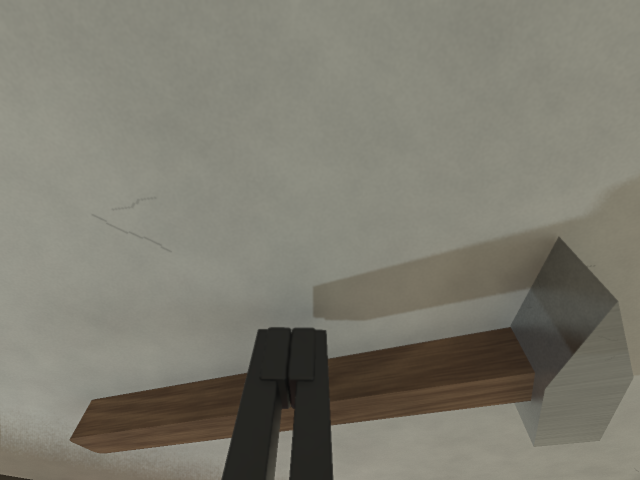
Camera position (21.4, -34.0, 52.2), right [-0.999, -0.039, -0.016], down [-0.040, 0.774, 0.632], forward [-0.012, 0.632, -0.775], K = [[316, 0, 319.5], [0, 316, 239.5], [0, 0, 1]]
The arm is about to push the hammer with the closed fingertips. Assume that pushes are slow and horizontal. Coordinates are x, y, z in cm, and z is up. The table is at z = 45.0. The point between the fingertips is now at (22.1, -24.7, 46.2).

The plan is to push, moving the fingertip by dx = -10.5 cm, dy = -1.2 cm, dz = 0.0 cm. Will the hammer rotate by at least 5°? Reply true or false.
true

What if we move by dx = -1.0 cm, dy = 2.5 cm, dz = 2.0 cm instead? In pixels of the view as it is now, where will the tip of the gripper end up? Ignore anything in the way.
(318, 441)

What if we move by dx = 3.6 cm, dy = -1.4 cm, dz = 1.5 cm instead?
(154, 358)
